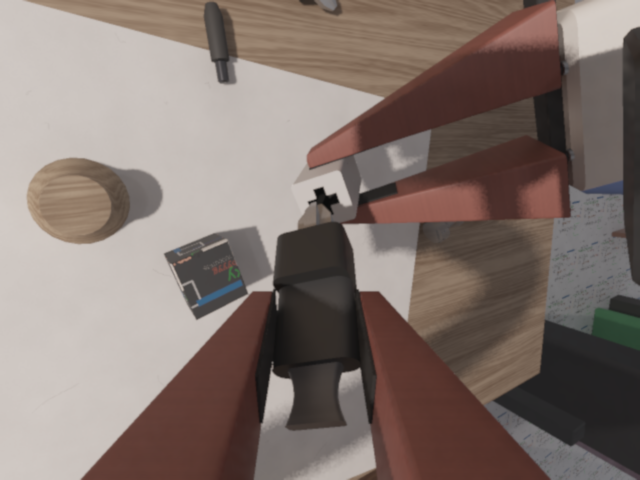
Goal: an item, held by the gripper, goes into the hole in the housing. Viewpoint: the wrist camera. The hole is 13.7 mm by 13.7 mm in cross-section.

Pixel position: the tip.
(315, 207)
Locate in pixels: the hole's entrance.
(323, 202)
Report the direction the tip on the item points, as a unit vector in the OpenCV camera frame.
[0.00, -0.75, 0.66]
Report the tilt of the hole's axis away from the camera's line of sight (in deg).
24°
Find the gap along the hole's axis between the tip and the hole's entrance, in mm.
13 mm
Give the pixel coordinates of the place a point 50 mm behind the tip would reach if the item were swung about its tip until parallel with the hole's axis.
(286, 276)
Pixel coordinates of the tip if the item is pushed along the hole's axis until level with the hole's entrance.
(320, 195)
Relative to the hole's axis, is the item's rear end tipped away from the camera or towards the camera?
Away
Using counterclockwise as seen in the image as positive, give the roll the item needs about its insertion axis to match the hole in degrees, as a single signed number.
4
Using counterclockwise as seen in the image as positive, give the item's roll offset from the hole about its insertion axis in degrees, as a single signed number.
-4
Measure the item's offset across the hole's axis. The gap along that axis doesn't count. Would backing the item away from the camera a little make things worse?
No
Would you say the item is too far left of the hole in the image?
Yes
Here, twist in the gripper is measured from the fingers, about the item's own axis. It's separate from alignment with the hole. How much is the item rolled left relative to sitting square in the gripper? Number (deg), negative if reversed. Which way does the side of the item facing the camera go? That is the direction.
+19
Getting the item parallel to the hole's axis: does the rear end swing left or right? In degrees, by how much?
Left, 15°
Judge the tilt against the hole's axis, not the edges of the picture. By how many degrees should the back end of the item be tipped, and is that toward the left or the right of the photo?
15°, toward the left.
